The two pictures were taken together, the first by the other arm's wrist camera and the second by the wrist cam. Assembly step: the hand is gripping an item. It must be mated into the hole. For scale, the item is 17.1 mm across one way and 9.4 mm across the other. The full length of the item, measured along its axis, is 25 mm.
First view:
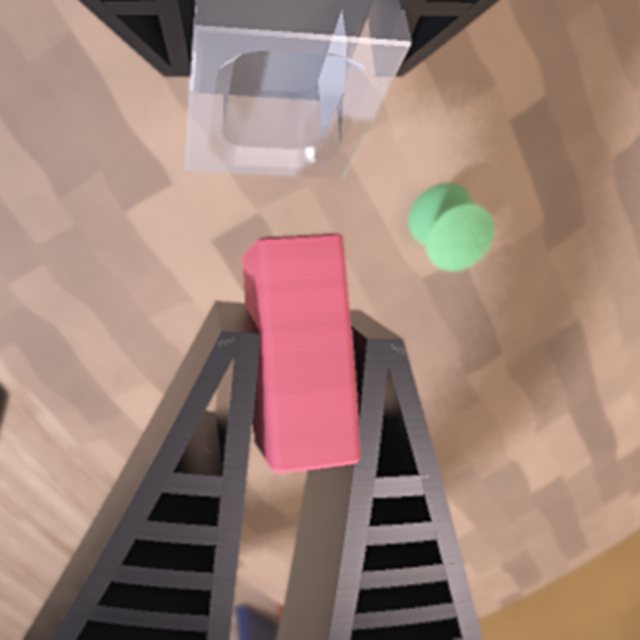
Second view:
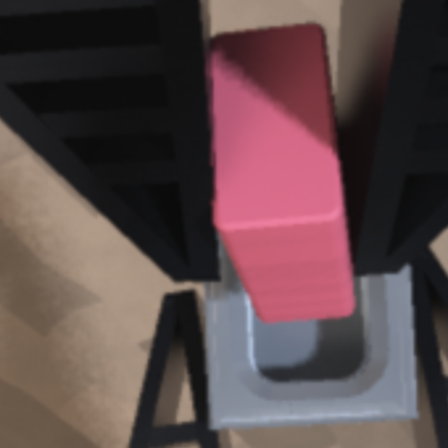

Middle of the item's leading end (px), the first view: (287, 244)
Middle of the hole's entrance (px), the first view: (283, 117)
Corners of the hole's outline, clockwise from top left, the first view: (236, 60), (359, 68), (319, 162), (220, 157)
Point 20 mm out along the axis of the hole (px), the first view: (289, 269)
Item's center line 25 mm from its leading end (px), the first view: (302, 452)
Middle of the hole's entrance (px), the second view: (307, 286)
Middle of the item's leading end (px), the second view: (300, 237)
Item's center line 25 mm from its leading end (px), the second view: (271, 119)
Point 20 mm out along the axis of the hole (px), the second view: (309, 270)
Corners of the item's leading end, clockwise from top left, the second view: (249, 163), (341, 155), (355, 316), (257, 324)
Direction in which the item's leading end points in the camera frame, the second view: [0.16, 0.31, 0.94]
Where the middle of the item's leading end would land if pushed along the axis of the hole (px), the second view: (300, 254)
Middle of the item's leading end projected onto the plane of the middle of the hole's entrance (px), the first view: (283, 133)
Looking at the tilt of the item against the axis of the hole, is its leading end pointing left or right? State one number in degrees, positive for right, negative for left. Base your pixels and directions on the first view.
-1.9
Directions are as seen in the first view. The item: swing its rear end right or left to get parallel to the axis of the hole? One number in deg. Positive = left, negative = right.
+1.9
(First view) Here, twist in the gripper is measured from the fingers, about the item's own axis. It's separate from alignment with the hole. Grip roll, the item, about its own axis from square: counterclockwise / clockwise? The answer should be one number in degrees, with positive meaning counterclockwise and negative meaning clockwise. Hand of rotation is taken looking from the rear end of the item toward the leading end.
+0.1
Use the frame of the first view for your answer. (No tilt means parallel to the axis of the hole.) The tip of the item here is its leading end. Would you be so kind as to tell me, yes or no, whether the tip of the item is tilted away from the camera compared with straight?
No
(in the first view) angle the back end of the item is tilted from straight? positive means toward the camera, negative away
-14.7°
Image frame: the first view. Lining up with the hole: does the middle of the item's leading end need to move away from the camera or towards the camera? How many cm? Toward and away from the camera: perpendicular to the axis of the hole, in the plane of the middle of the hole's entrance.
Towards, 0.38 cm
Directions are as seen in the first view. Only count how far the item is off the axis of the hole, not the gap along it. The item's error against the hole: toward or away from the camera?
Away
